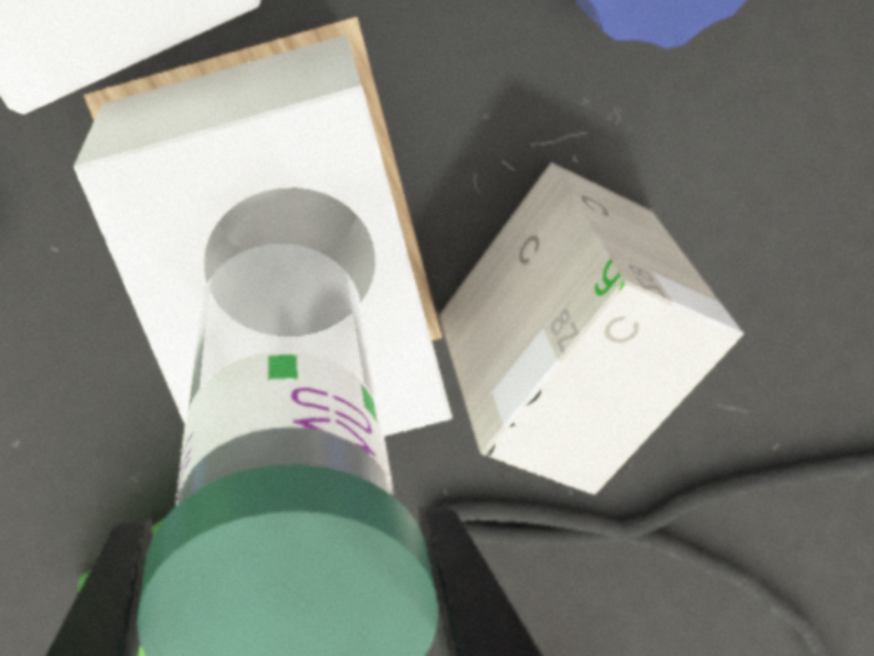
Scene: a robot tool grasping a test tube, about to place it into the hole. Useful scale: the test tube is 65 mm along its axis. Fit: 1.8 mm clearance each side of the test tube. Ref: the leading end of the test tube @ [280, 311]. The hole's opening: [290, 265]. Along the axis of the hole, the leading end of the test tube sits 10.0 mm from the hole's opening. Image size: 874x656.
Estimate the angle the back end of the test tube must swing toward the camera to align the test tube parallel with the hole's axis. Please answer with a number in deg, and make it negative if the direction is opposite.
0.0
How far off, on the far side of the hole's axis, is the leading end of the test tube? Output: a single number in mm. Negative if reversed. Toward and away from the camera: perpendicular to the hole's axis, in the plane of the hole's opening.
3.6
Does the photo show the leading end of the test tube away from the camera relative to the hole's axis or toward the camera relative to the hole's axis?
Away
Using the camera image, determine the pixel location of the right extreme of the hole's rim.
[375, 261]
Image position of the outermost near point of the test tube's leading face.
[277, 248]
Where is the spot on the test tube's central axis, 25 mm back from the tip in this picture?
[282, 401]
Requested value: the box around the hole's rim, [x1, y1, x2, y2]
[203, 187, 375, 336]
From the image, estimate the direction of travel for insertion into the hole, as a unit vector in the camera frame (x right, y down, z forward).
[-0.05, -0.42, 0.91]
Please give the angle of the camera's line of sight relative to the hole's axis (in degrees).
30.3°
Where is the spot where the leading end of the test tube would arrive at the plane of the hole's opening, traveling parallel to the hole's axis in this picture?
[279, 281]
